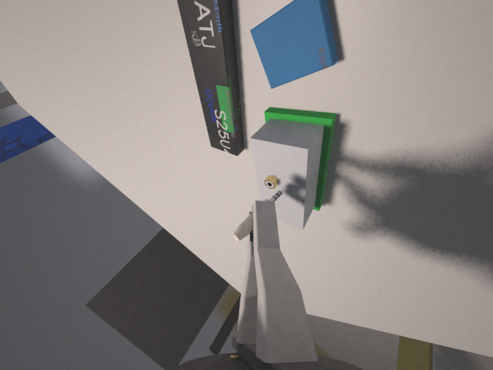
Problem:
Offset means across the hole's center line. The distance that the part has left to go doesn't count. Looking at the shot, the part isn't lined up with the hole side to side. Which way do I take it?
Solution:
Left
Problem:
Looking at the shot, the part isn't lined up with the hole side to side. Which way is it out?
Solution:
Right
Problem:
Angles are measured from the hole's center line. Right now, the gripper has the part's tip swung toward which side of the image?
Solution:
Right
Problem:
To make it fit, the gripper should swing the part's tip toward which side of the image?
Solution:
Left
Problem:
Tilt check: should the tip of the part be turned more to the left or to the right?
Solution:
left
